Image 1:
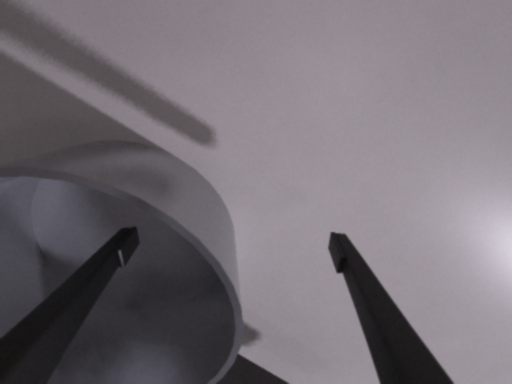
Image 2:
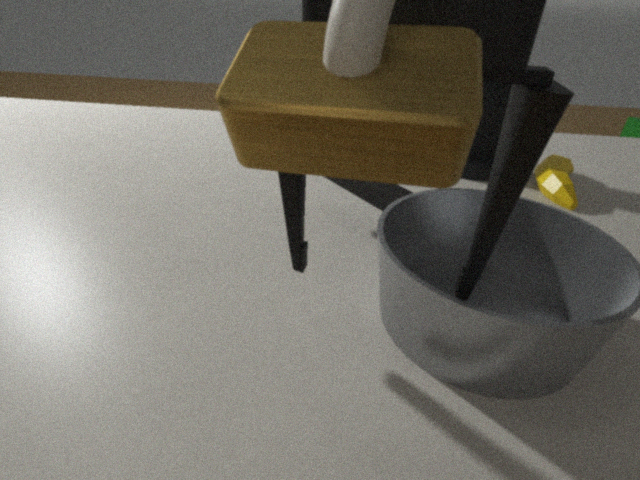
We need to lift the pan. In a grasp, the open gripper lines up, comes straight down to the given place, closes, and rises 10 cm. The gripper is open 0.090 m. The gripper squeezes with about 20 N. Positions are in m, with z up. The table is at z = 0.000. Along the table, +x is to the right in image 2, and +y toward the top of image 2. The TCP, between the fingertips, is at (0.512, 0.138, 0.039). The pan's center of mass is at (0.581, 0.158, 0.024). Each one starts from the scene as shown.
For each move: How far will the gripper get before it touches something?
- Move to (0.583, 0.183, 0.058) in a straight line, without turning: About 0.059 m
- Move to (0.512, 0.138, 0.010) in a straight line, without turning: All the way
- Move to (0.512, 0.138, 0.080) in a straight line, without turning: All the way
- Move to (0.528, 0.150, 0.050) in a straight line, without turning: All the way
